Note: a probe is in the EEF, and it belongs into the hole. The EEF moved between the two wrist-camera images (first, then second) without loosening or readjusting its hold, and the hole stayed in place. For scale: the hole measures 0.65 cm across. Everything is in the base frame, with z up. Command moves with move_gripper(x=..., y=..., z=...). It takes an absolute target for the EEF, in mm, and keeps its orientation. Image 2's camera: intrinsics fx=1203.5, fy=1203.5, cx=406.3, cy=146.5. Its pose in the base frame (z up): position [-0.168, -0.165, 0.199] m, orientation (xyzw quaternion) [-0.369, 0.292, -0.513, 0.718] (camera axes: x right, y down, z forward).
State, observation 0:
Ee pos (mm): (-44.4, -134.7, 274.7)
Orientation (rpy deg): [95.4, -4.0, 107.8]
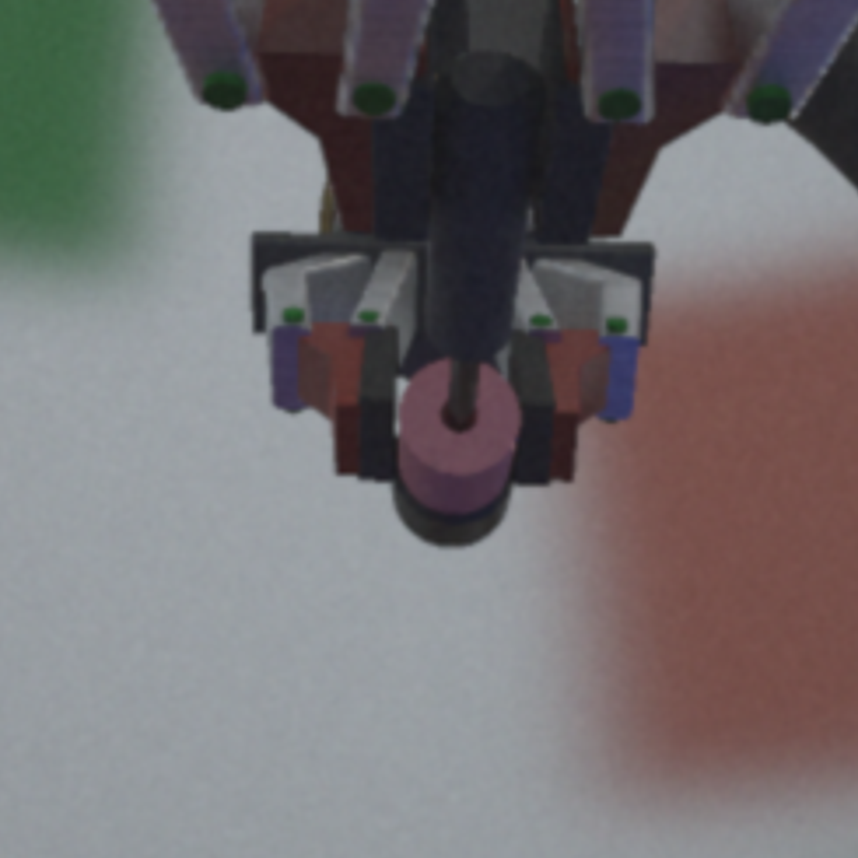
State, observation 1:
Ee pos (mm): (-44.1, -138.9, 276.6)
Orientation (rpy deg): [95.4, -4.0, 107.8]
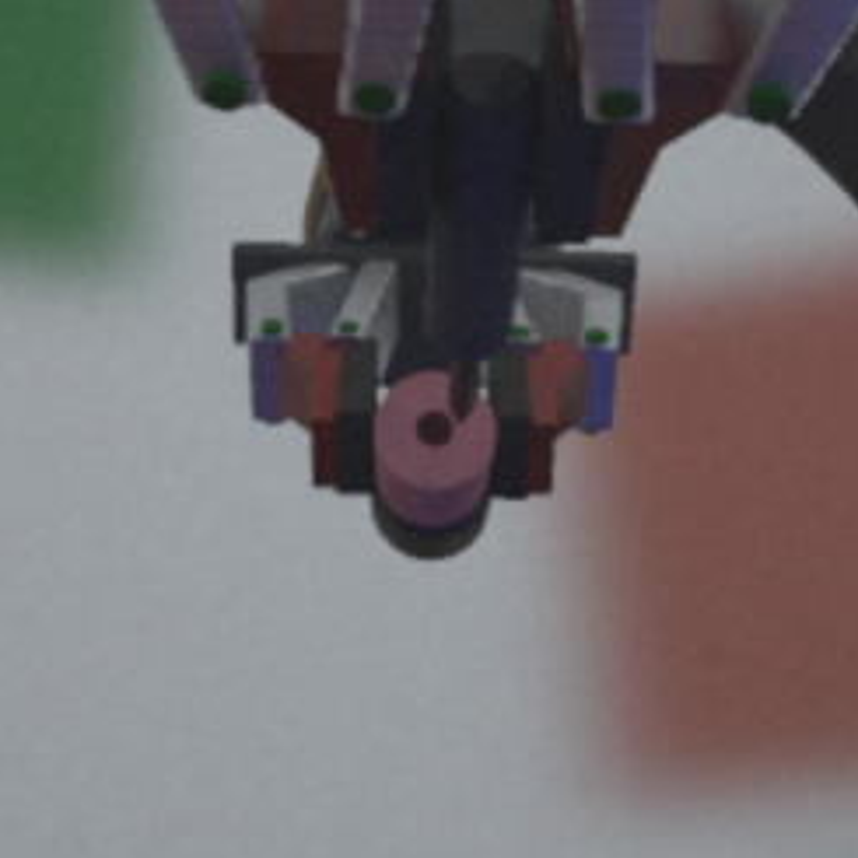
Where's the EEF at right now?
(-44.1, -138.9, 276.6)
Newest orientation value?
[95.4, -4.0, 107.8]
